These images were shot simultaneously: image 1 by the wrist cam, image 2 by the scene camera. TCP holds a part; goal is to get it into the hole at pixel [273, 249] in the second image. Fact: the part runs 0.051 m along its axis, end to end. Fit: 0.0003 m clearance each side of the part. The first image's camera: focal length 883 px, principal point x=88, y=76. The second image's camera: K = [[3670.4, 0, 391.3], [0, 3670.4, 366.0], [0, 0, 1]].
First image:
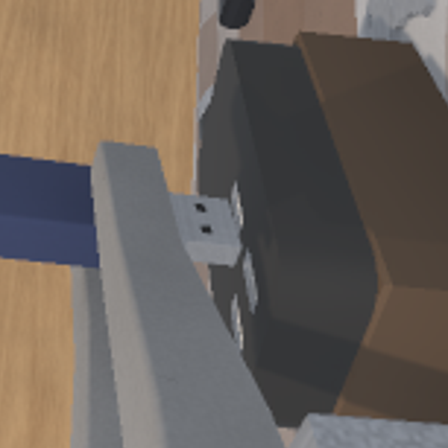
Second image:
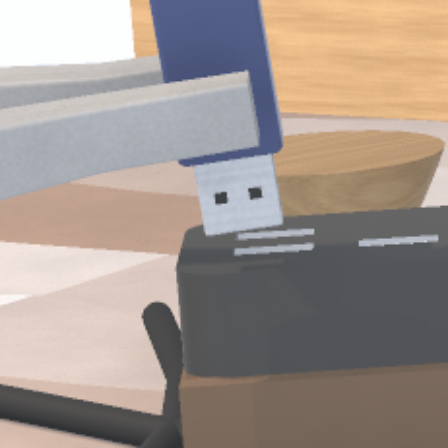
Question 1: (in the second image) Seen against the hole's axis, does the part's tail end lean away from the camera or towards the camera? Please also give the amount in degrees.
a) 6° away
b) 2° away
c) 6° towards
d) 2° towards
c
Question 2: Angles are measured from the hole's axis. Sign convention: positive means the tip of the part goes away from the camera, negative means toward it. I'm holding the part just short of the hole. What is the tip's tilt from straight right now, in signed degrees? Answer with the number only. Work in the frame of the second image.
6
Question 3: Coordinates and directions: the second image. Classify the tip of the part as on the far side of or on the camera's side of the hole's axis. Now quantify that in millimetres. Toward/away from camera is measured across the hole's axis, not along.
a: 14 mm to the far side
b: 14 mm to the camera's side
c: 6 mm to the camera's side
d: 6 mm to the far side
b
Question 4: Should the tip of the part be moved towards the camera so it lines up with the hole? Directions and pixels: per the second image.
no
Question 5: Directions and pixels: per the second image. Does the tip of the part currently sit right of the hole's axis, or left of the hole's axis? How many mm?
left, 4 mm
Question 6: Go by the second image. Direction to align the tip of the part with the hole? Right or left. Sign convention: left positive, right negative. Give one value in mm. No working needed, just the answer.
-4
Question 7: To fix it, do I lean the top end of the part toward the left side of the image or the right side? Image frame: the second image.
Right side
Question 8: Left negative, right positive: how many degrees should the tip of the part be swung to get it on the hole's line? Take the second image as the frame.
-5°
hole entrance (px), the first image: x=250, y=280
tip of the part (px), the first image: x=231, y=232
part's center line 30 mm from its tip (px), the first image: x=58, y=211
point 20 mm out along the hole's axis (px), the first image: x=141, y=271
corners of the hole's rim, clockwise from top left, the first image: x=248, y=246, x=257, y=296, x=252, y=316, x=243, y=266
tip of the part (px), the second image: x=244, y=226
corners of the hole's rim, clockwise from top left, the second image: x=234, y=248, x=313, y=243, x=312, y=249, x=232, y=255
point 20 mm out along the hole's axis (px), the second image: x=263, y=123
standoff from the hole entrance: 7 mm
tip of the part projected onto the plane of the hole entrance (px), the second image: x=248, y=269
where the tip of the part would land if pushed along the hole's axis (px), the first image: x=270, y=235
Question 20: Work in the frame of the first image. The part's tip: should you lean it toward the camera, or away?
toward
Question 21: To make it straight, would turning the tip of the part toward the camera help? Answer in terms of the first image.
Yes
